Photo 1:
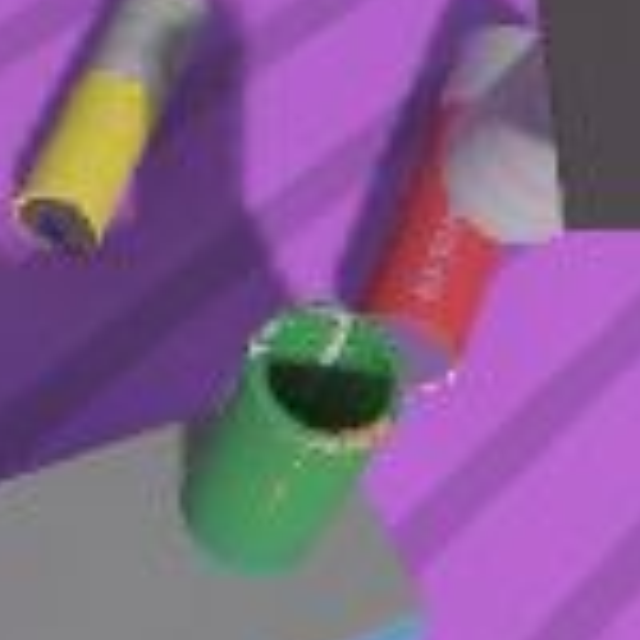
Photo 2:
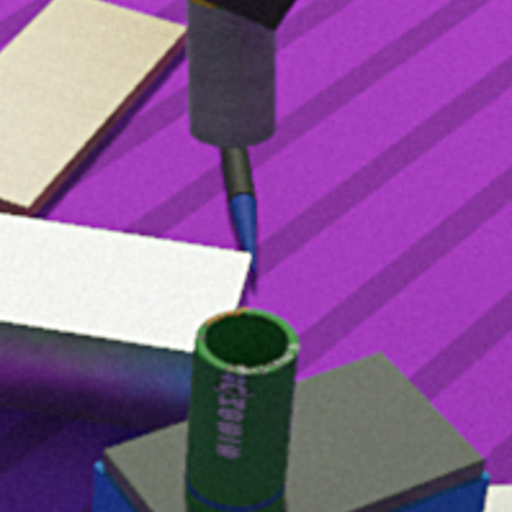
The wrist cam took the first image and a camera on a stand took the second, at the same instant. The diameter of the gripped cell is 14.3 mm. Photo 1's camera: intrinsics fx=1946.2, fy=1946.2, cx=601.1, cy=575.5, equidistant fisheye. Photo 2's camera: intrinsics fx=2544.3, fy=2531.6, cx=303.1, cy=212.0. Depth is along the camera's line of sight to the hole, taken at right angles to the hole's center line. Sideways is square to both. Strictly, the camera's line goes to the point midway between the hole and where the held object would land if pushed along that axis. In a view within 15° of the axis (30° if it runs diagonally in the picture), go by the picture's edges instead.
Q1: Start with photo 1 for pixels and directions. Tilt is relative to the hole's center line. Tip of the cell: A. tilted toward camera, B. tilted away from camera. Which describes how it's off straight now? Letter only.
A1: B
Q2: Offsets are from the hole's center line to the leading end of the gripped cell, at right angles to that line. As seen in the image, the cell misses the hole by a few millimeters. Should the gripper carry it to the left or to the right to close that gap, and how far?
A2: To the left, 4.9 mm
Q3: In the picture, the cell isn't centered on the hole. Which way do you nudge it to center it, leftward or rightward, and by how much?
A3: Leftward, 4.9 mm
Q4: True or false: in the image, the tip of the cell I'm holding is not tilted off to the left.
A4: False
